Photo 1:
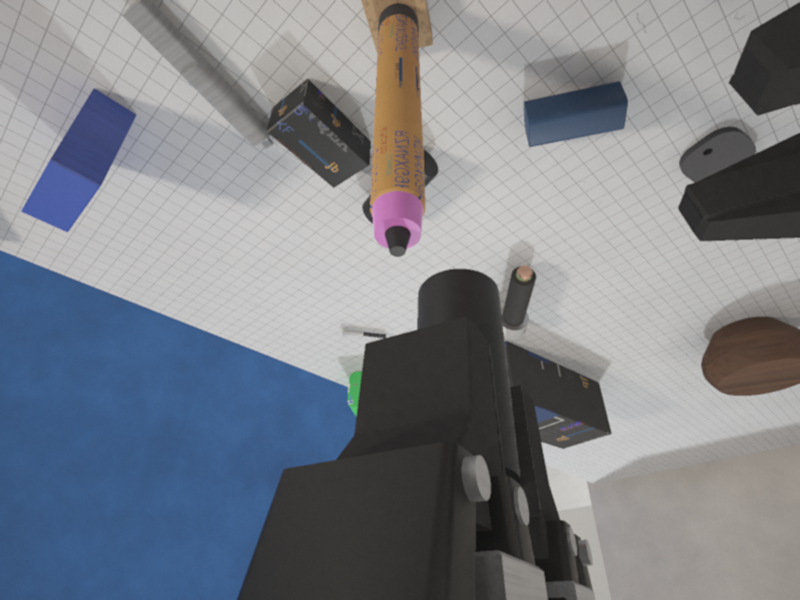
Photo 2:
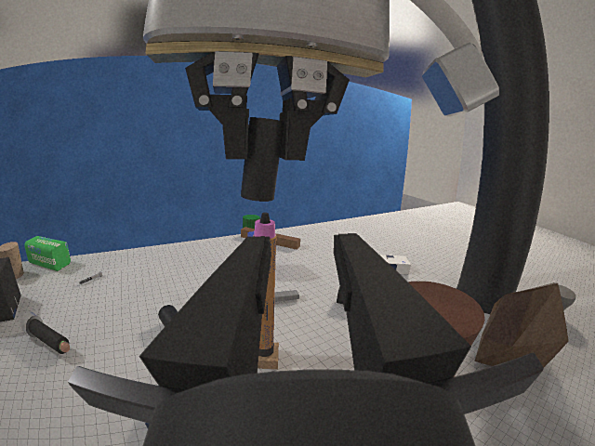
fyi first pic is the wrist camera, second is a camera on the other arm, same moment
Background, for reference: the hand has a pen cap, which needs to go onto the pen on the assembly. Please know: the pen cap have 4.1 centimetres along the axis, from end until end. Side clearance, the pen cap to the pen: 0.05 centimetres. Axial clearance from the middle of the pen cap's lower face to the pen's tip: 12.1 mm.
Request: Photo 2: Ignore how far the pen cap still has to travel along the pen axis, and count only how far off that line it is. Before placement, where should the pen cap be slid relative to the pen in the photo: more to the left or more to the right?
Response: It should be slid more to the right.
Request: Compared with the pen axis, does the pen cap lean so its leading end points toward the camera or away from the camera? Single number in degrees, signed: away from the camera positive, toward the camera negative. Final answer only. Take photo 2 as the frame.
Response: -1
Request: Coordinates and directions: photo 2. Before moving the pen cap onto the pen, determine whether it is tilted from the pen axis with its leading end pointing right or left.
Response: left
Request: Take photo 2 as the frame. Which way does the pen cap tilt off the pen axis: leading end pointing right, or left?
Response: left
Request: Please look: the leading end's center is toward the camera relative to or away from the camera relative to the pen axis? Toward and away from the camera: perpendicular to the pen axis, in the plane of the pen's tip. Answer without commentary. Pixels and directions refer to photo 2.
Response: toward
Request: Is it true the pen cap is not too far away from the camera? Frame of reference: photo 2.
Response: Yes
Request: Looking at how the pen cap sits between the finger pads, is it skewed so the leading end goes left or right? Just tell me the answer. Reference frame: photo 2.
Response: left
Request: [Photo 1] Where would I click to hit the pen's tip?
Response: (397, 251)
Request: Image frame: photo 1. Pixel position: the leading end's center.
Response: (458, 294)
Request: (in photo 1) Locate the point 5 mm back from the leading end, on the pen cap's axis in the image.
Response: (458, 312)
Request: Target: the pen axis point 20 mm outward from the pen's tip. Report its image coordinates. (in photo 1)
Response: (397, 325)
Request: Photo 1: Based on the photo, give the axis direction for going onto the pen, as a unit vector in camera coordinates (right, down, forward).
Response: [0.00, -0.82, 0.57]
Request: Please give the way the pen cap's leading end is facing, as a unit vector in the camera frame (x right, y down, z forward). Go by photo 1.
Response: [0.04, -0.77, 0.63]
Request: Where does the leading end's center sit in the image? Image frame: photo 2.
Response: (257, 197)
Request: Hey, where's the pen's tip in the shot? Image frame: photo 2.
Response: (265, 213)
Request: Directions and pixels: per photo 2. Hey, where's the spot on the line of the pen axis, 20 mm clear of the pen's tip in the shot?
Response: (266, 178)
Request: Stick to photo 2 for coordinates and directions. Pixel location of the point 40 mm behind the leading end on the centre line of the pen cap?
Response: (267, 120)
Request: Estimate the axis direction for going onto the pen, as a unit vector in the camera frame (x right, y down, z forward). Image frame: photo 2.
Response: [-0.06, 0.96, 0.28]
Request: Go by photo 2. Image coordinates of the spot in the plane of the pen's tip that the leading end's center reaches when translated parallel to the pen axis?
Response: (256, 219)
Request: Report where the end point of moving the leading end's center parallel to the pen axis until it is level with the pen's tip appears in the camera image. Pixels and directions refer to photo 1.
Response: (454, 252)
